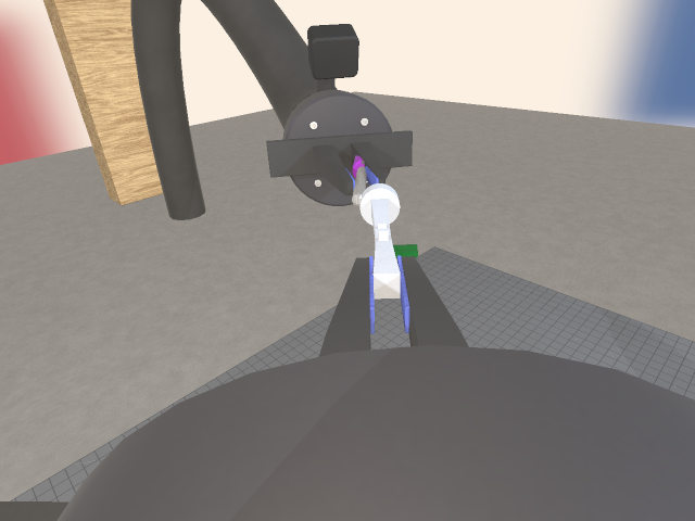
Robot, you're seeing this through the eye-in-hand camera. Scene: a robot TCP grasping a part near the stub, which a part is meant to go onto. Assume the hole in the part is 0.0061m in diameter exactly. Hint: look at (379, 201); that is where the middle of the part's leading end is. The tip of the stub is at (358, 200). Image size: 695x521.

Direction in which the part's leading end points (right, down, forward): [0.04, -0.42, 0.91]
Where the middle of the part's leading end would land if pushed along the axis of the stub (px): (379, 196)
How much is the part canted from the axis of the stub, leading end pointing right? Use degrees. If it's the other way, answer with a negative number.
-1
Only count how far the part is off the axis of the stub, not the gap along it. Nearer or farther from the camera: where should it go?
farther
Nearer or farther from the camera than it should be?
nearer
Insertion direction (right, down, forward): [0.06, -0.42, 0.90]
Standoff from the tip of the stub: 8.0 mm
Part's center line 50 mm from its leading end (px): (383, 246)
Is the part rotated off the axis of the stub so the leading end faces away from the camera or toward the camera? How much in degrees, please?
0°
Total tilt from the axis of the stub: 1°
